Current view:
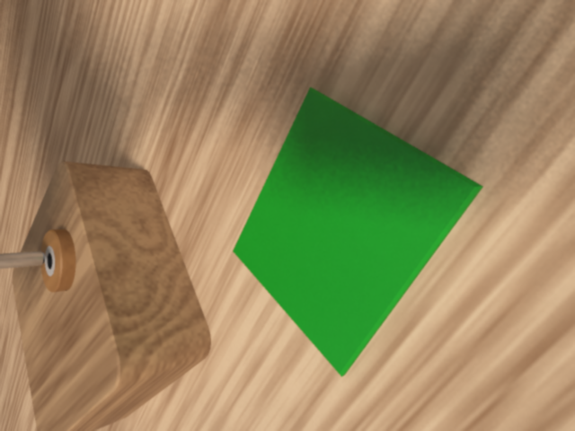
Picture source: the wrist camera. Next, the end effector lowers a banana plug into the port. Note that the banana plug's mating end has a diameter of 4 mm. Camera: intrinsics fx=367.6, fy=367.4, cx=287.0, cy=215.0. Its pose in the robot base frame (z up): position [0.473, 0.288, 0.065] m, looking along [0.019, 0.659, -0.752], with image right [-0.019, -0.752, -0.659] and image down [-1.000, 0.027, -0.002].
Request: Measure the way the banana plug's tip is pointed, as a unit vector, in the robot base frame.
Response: [0.00, 0.00, -1.00]
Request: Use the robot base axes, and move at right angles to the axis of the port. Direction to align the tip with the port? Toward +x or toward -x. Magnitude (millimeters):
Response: -x, 1.1 mm
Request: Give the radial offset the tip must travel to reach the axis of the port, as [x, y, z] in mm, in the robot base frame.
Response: [-1.1, 0.8, 0.0]
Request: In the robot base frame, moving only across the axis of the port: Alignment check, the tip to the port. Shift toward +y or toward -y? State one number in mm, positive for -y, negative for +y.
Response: -0.8
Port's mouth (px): (49, 261)
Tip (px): (43, 257)
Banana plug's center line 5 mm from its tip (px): (22, 259)
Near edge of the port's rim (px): (52, 260)
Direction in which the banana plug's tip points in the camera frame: [0.66, 0.00, 0.75]
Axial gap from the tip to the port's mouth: 1.8 mm
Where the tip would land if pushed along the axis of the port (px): (50, 257)
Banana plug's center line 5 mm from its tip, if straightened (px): (22, 259)
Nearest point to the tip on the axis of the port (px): (42, 261)
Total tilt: 0°
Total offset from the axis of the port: 1.4 mm
